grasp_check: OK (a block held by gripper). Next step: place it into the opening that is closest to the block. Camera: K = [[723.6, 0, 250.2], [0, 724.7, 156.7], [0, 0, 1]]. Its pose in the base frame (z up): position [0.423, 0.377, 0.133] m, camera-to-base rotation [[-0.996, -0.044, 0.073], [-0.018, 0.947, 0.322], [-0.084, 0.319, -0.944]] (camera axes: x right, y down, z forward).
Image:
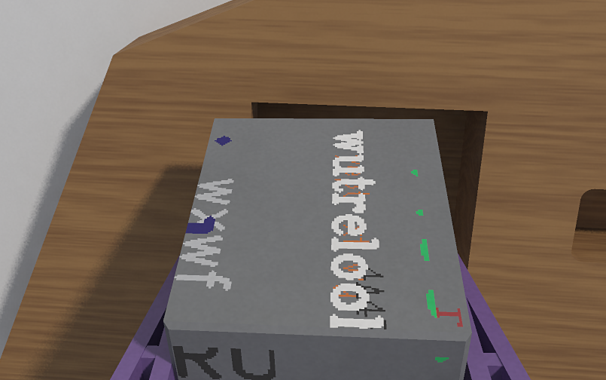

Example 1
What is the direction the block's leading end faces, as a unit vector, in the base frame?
[-0.02, -0.31, -0.95]
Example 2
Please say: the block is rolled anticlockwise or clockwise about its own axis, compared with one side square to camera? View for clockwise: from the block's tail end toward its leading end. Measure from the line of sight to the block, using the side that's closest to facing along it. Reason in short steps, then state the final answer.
Across its leading end, its midline runs from (227, 198) to (420, 201)
Square to the camera, that would run from (227, 195) to (419, 203)
So it's rolled about 2° anticlockwise
Final answer: anticlockwise
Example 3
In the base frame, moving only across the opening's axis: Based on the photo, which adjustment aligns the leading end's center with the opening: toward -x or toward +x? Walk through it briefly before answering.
Move to the right ≈ 7.5 mm, along [-0.99, -0.14, 0.00]
Move further from the camera ≈ 7.8 mm, along [-0.14, 0.99, 0.00]
x: 7.5 × -0.99 + 7.8 × -0.14 = -8.5 mm
Final answer: -x
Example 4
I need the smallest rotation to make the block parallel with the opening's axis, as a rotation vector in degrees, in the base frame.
[18, -1, 0]
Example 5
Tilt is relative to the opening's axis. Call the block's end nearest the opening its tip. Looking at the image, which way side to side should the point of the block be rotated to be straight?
Left
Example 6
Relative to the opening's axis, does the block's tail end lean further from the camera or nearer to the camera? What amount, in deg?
further, 18°
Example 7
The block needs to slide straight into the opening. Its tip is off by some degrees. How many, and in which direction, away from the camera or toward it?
18 degrees, toward the camera.
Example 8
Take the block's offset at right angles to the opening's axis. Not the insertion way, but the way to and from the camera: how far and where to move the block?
7.8 mm farther from the camera
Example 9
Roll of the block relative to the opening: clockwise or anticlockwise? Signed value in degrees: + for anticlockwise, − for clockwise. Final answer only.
3
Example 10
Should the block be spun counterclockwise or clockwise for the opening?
Clockwise
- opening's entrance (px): (360, 214)
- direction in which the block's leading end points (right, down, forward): [0.10, -0.60, 0.80]
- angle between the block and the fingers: 10°
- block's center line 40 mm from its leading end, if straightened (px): (325, 301)
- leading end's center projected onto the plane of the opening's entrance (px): (322, 183)
